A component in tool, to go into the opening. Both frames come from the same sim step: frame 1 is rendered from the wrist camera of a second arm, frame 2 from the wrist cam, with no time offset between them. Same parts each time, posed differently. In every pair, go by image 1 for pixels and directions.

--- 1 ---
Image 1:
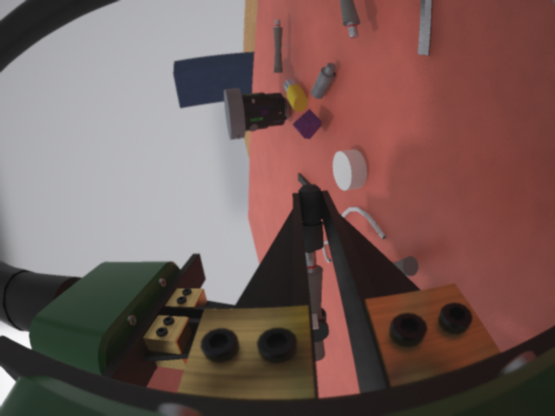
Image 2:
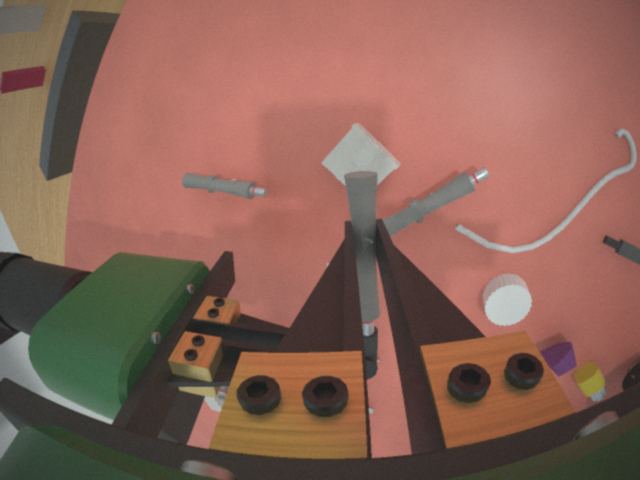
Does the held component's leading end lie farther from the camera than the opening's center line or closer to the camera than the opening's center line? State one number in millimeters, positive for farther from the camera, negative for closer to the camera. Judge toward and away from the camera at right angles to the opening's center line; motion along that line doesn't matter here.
-0.3
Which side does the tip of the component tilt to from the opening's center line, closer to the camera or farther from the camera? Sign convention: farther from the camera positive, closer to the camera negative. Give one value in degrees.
0

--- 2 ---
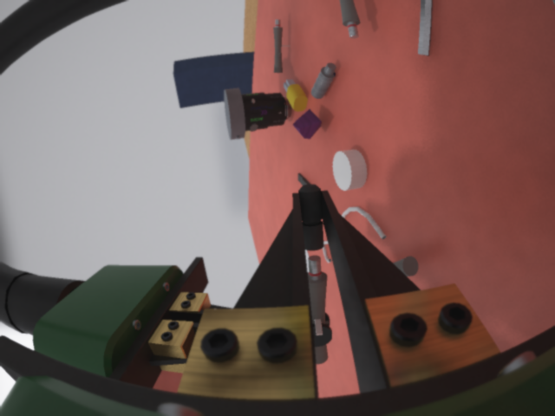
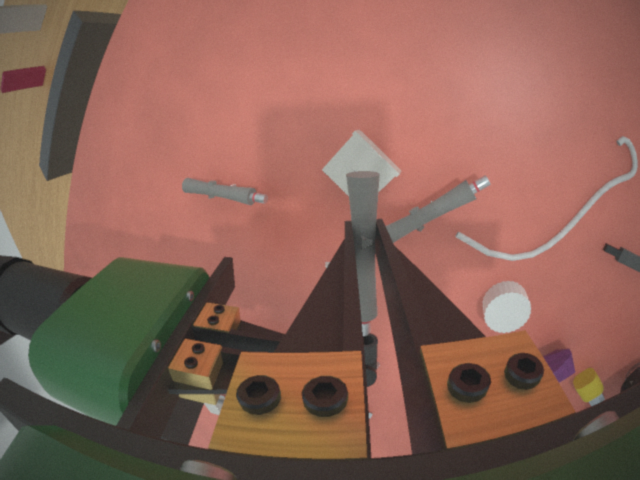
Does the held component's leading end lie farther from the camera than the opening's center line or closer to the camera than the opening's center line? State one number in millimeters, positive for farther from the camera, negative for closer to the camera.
-1.3
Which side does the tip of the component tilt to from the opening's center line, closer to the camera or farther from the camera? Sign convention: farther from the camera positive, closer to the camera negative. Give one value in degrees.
-1

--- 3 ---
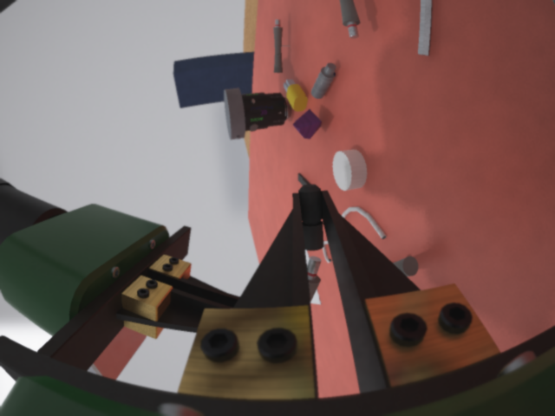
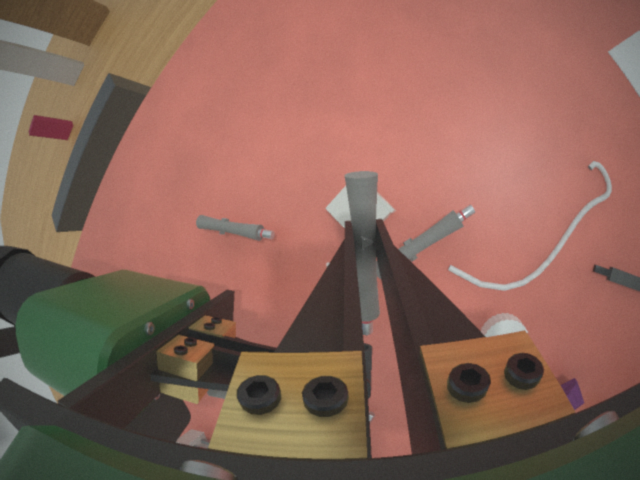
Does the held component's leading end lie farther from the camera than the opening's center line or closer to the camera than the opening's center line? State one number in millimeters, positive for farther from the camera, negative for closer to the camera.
1.9
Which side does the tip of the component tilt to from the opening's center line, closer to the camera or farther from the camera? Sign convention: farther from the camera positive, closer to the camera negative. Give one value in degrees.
3

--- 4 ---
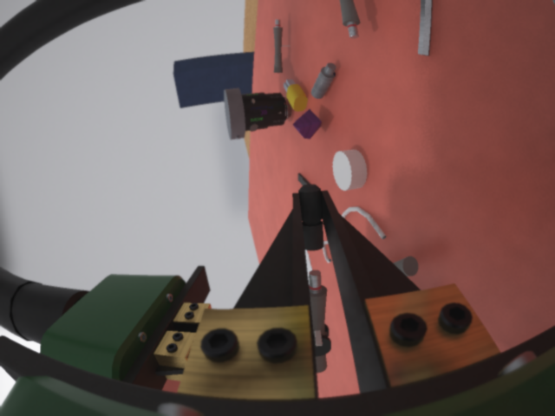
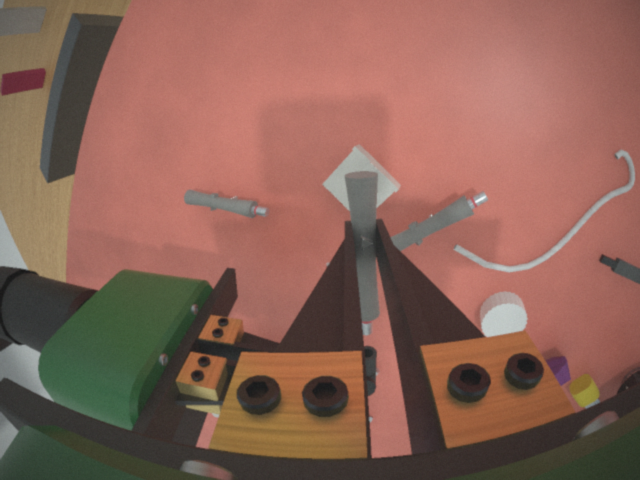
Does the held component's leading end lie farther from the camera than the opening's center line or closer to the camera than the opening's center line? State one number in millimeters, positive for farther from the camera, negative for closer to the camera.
0.0
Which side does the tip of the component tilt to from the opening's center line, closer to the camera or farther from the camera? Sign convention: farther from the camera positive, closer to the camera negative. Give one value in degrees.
0

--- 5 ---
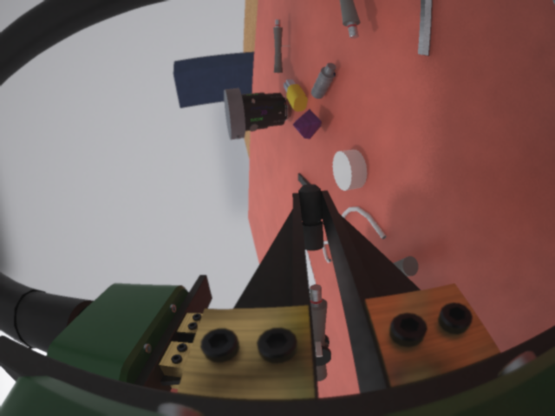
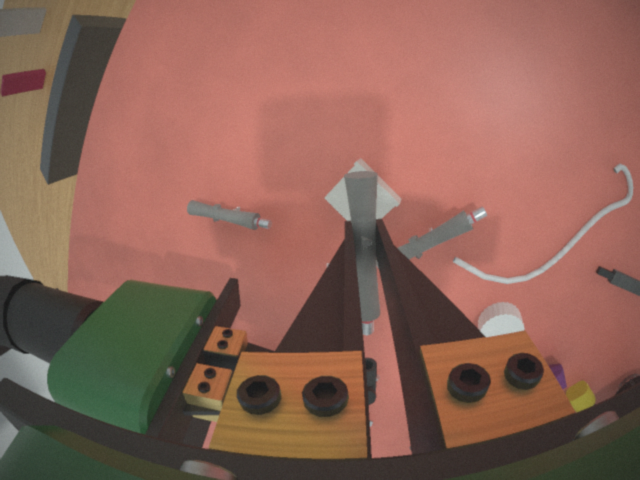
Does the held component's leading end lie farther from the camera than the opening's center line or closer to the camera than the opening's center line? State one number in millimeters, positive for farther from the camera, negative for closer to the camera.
0.0
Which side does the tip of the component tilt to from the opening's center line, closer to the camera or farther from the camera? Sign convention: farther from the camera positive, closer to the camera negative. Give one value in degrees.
0

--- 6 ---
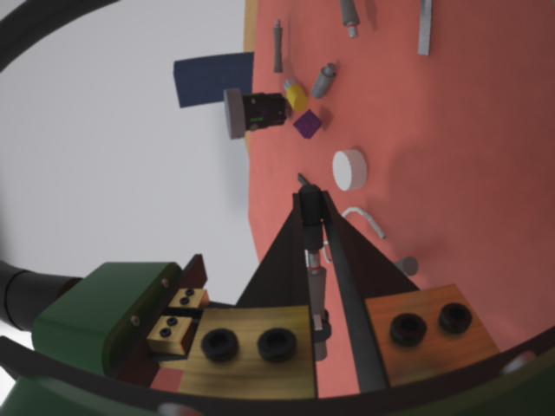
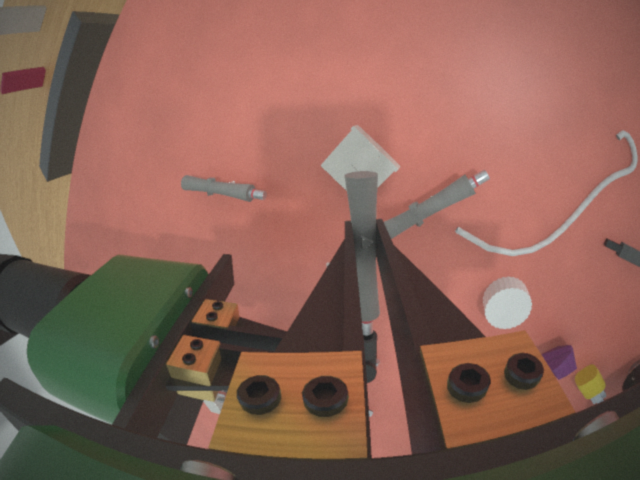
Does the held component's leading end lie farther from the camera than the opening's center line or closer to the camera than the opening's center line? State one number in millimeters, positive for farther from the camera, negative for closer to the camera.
0.0
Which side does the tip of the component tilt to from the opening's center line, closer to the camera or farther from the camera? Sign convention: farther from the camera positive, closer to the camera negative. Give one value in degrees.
0
